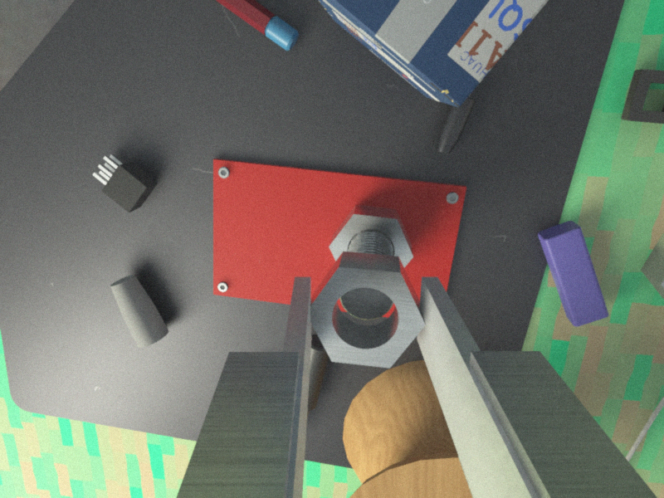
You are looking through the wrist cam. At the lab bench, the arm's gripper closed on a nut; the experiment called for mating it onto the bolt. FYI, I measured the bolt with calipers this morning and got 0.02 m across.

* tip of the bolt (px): (366, 295)
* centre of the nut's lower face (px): (366, 298)
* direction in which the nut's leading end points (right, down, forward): [0.10, -0.28, 0.96]
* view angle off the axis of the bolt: 25°
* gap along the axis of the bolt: 1.1 mm
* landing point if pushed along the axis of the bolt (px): (366, 296)
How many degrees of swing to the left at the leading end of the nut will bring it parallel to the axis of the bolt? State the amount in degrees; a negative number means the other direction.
0
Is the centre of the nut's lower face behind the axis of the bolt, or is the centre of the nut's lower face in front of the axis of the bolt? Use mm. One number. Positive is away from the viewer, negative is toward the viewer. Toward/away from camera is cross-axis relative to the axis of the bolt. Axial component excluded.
0.3
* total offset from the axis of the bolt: 0.3 mm
